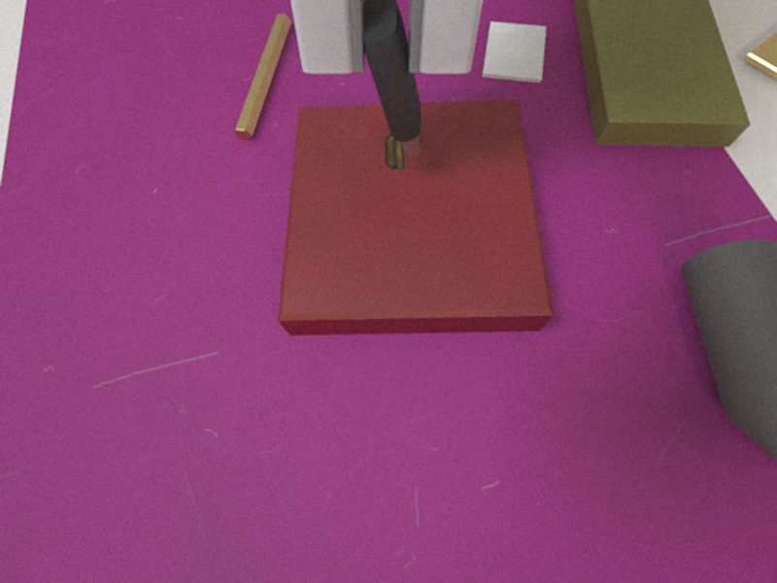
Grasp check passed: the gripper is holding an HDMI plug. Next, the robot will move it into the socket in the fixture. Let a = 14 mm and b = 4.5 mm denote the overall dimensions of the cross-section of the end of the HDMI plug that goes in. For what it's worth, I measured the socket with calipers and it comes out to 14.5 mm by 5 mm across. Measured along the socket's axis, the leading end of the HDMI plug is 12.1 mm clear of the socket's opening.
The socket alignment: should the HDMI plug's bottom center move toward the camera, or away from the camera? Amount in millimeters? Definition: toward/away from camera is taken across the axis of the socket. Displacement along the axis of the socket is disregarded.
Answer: 5.5 mm away

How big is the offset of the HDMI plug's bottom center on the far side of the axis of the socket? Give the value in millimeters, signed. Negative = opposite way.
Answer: -5.5

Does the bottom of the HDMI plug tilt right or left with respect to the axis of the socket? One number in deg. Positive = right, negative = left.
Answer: 10

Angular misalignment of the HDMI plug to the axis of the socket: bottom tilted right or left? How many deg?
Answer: 10° right

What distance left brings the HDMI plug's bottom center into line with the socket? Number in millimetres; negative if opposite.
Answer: 5.6

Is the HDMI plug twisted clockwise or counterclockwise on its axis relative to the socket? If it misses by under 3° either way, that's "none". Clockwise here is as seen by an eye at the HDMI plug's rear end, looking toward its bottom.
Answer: none

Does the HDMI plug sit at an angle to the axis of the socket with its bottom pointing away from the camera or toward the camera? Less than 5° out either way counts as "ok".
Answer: ok

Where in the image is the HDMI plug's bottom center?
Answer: [411, 138]

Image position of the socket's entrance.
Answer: [394, 150]

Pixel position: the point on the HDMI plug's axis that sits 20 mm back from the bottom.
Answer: [398, 90]

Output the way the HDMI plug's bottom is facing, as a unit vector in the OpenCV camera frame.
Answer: [0.22, 0.34, 0.91]

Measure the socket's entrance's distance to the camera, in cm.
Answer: 15.8 cm

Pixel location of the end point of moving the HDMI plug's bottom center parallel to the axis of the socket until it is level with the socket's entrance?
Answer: [411, 163]

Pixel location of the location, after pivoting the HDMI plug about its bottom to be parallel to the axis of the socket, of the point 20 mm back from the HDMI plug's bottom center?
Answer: [411, 86]

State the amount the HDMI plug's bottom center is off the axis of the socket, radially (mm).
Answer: 7.8
